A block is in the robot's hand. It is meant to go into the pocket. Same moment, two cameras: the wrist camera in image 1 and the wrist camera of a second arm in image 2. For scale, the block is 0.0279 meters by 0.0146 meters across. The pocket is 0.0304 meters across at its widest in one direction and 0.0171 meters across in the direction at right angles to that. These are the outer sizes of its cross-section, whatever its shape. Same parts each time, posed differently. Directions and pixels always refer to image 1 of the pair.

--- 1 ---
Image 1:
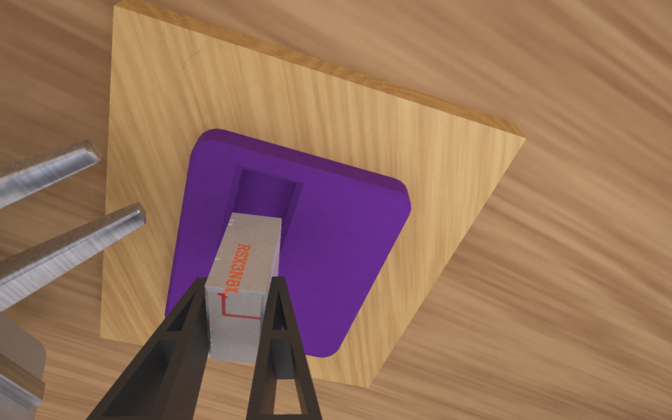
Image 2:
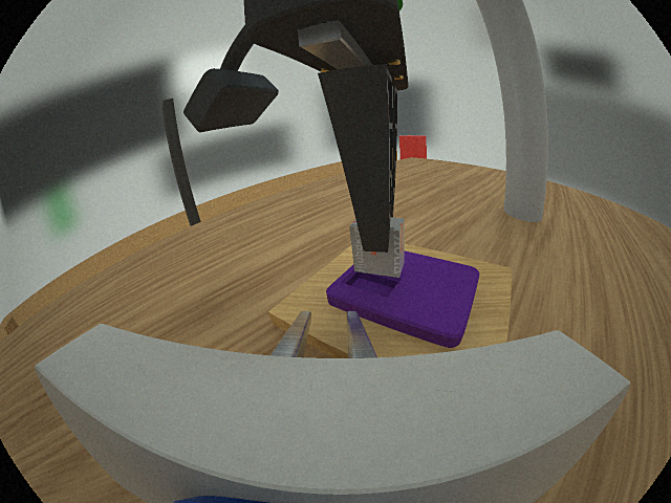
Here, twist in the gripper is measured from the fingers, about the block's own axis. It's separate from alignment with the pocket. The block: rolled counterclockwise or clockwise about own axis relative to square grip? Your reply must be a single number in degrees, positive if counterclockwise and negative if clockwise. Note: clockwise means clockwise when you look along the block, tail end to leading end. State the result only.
-8
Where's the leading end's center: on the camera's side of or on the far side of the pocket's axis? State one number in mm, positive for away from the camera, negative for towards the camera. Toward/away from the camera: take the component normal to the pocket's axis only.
5.3
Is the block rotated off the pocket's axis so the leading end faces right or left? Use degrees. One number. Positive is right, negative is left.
2
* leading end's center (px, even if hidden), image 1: (256, 249)
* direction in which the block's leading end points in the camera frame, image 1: [0.03, -0.57, 0.82]

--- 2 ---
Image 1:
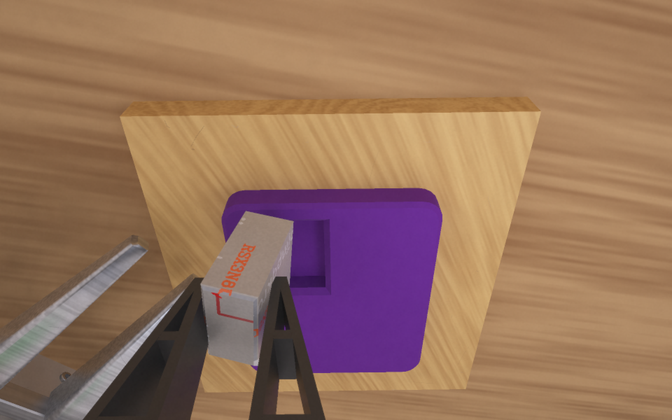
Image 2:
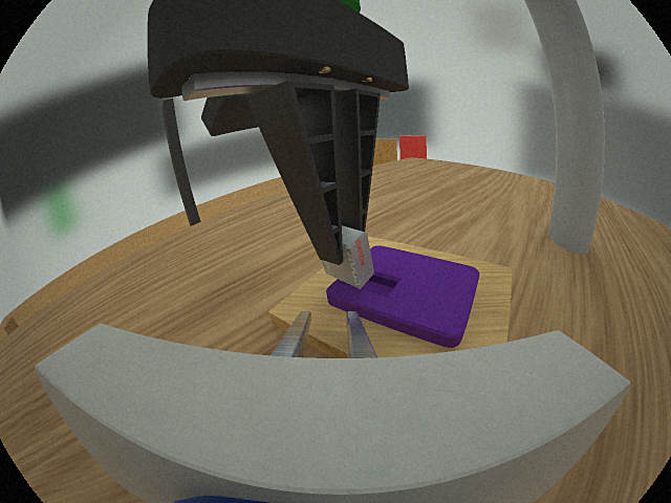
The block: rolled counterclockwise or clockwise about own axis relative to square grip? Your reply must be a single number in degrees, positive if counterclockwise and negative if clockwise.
-7
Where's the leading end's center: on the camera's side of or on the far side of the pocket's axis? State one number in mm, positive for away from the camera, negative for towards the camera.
-9.2
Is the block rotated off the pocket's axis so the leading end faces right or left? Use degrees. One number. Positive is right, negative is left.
12
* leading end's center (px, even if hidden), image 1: (269, 249)
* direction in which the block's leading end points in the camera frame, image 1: [0.20, -0.58, 0.79]

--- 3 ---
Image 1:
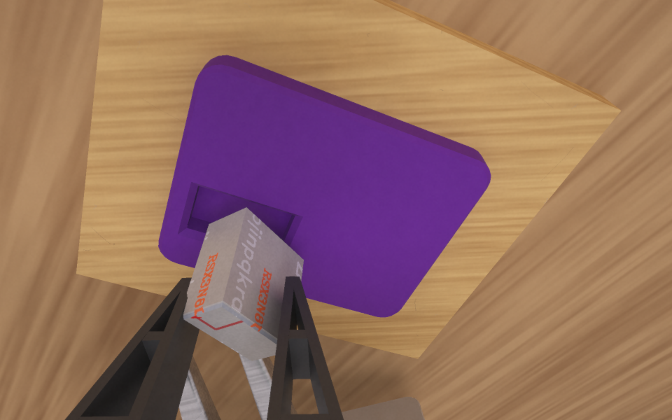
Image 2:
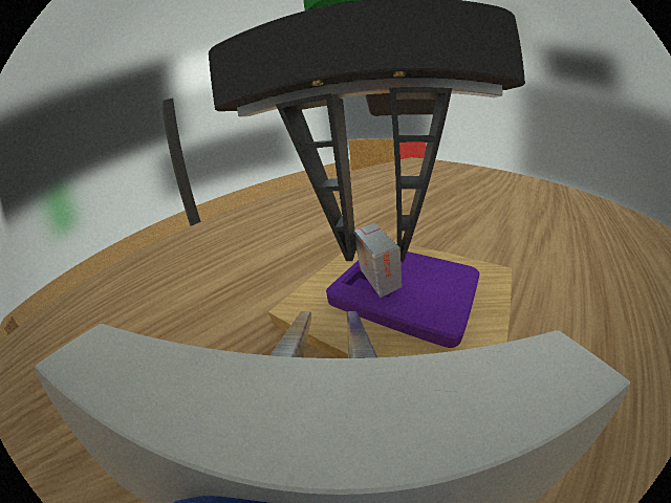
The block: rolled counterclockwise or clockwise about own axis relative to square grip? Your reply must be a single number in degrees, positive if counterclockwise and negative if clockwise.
32
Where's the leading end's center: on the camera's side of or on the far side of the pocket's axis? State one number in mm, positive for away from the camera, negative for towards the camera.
1.1
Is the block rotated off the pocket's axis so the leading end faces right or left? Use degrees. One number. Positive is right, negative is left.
1
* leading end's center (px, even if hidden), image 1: (258, 240)
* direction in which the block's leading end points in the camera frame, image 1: [0.05, -0.73, 0.68]

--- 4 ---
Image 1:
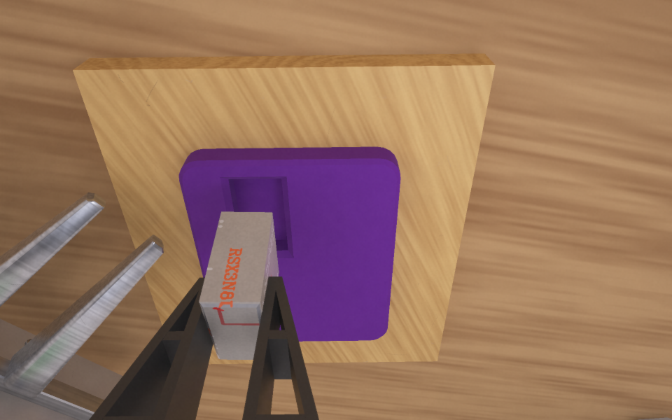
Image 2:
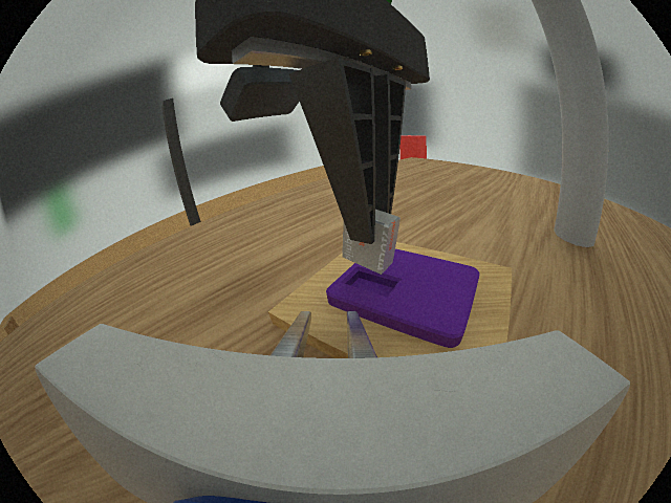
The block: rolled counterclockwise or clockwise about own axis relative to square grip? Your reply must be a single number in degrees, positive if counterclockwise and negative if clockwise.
-2
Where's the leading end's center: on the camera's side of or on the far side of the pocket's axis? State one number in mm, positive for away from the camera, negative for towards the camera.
-2.3
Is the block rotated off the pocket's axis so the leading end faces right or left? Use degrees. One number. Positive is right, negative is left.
-2
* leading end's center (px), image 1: (252, 241)
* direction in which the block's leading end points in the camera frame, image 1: [-0.01, -0.70, 0.71]

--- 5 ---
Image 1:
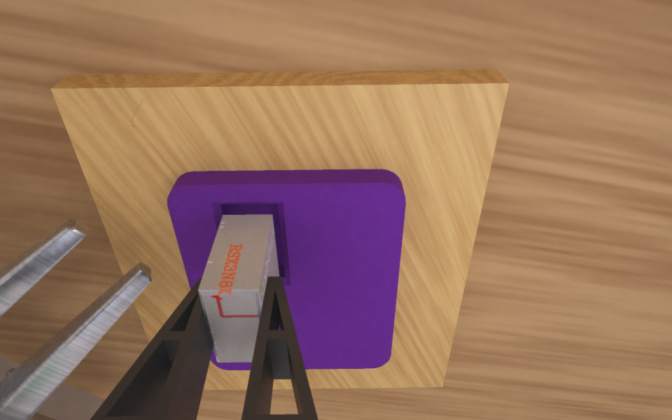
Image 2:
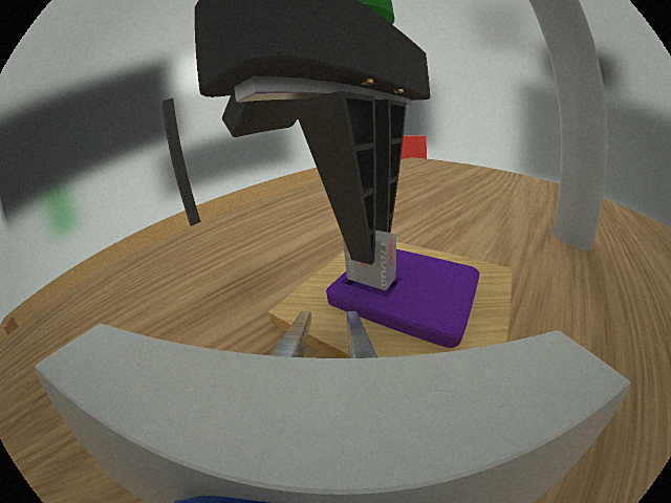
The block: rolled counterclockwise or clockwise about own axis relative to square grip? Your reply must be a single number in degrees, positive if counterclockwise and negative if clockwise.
0
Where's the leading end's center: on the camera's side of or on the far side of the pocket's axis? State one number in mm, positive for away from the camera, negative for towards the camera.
0.0
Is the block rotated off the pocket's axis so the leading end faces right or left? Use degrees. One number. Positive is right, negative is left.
0
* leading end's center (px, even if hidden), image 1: (253, 248)
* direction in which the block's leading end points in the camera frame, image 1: [-0.01, -0.58, 0.81]
